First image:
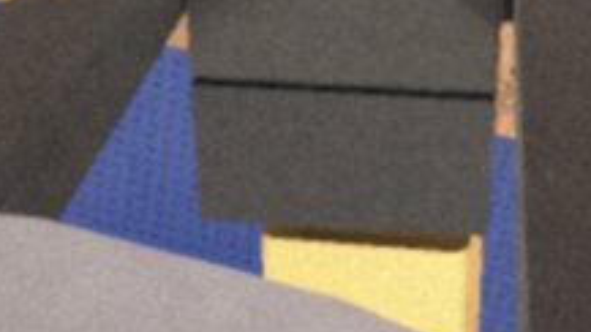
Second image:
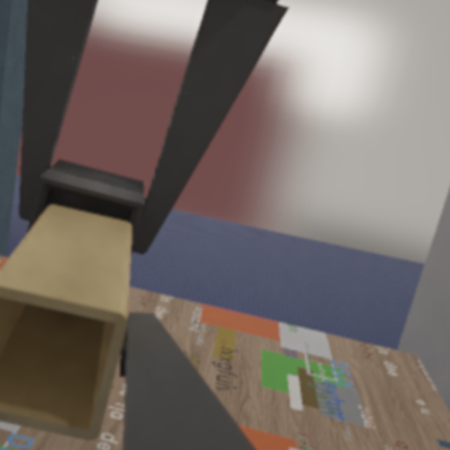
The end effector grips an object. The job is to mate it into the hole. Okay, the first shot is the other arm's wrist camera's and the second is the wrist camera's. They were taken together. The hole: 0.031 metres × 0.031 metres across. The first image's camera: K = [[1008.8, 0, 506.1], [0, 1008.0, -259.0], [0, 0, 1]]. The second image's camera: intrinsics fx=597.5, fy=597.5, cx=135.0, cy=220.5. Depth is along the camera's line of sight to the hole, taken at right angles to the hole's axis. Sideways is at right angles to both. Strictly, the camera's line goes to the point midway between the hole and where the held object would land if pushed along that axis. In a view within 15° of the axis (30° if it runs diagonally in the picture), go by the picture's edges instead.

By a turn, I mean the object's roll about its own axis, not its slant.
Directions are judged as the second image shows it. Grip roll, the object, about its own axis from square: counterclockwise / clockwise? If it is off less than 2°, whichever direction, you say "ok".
clockwise
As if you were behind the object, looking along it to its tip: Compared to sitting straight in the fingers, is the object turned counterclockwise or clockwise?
clockwise
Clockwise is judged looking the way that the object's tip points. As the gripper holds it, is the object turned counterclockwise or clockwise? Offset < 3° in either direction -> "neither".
clockwise
